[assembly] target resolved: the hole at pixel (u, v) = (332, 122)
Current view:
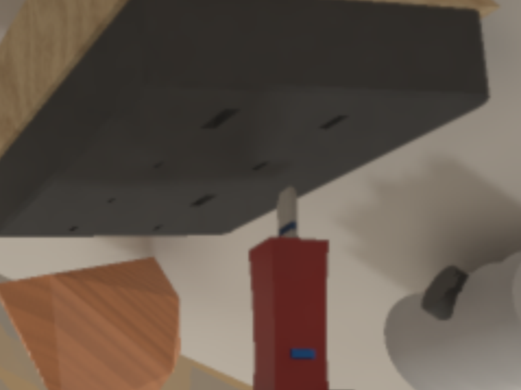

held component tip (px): [286, 190]
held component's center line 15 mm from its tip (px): [288, 298]
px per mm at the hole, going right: 8.6
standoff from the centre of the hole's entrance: 3 mm
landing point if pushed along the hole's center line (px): [284, 169]
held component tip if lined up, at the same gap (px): [335, 146]
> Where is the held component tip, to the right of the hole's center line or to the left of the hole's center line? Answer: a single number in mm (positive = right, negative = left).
-7
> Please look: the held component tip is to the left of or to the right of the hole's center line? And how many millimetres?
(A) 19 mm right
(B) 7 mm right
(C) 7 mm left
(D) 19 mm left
C
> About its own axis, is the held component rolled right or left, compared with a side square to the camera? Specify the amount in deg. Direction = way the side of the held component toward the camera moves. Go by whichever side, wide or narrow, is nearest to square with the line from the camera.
Can't tell exactly from this view: somewhere between 6° right and 35° right. A closer look or another angle would help.
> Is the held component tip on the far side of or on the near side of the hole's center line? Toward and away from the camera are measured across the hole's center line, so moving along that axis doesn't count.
far side
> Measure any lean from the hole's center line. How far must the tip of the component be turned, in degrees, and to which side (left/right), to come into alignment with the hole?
4 degrees, left
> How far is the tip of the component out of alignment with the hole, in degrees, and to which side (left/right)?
4 degrees, right
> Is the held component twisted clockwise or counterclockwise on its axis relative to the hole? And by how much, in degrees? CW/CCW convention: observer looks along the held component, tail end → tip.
Can't tell exactly from this view: somewhere between 2° clockwise and 27° counterclockwise. I'd look again from closer, or from another side.
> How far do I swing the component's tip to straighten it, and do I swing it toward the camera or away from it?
4°, toward the camera
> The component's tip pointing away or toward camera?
away
